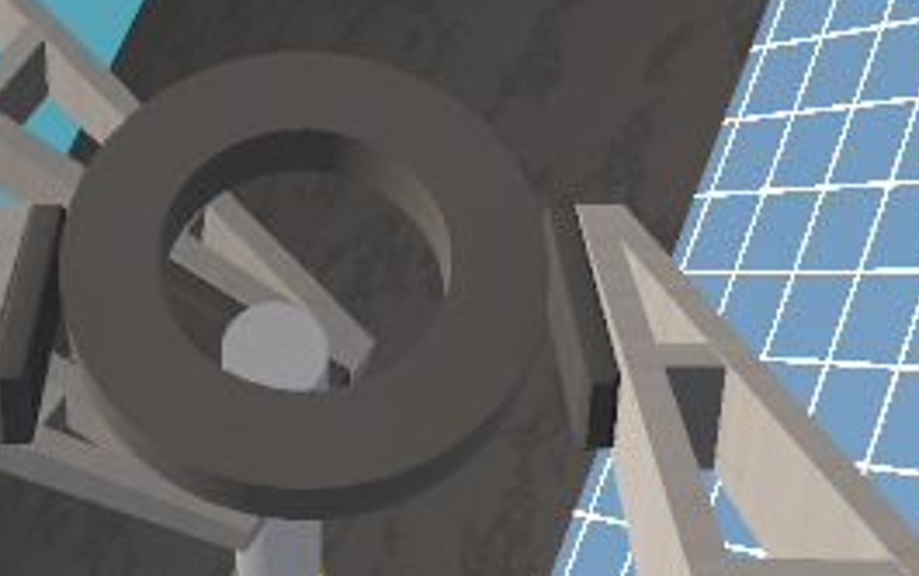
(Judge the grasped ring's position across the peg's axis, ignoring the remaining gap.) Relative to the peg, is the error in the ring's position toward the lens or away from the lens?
Toward the lens
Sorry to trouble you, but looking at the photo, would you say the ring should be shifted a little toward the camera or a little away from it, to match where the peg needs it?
away
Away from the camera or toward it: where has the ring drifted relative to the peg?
Toward it
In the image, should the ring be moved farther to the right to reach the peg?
No
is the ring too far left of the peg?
no
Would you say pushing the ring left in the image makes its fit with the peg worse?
No
